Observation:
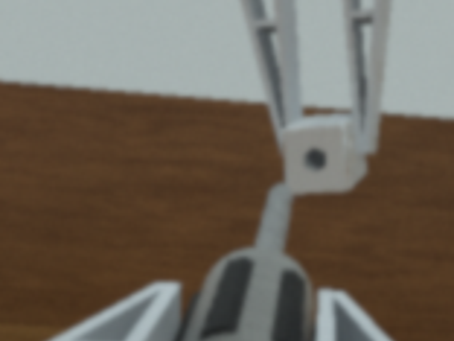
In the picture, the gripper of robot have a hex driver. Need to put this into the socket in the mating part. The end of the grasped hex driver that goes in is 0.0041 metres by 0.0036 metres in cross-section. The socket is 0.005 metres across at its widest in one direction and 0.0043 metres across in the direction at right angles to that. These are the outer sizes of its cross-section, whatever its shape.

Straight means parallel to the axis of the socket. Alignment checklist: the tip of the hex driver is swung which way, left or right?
left
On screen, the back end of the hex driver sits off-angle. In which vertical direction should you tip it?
Up
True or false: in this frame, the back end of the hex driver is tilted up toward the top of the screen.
False
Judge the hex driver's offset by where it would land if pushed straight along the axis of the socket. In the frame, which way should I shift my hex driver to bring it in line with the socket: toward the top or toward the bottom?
top
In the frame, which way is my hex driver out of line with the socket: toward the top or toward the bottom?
bottom
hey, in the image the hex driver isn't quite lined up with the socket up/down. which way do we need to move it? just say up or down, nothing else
up
